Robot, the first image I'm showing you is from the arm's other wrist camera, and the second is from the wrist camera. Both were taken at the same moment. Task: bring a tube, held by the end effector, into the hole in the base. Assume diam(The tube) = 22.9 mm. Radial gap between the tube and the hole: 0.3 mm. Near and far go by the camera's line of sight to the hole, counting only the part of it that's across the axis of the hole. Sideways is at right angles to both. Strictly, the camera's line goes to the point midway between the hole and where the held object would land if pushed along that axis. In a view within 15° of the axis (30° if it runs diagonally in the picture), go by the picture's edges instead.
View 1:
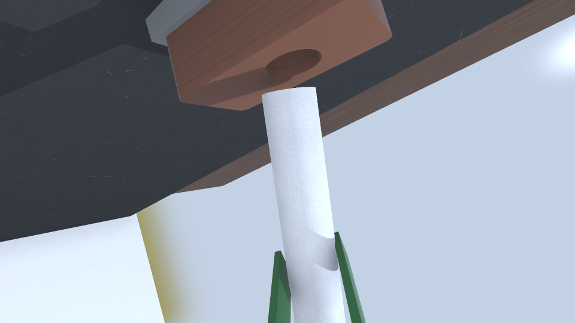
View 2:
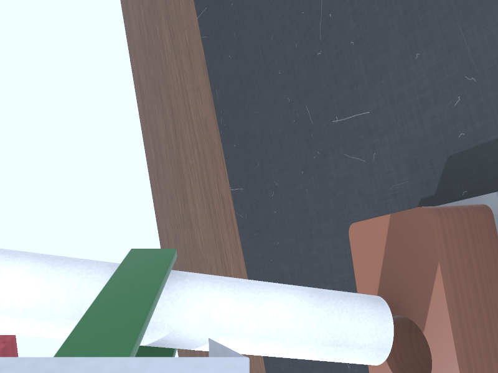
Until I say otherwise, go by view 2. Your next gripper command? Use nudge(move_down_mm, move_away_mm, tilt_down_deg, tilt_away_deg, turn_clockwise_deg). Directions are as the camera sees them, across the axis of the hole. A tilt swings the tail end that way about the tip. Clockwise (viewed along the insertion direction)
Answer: nudge(8.5, -2.8, 14, -5, 0)
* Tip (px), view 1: [288, 91]
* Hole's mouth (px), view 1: [293, 64]
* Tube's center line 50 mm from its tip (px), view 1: [304, 207]
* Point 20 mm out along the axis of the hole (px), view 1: [306, 111]
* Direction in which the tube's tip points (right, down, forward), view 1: [-0.14, -0.99, -0.10]
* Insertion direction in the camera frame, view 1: [-0.26, -0.96, 0.12]
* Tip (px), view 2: [374, 329]
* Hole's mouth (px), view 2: [405, 351]
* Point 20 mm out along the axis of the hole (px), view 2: [356, 361]
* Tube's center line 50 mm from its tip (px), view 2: [234, 314]
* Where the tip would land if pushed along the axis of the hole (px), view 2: [392, 326]
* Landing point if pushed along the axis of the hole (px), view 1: [283, 74]
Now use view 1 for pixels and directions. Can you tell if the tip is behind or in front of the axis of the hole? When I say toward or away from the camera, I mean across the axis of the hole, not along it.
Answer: Behind
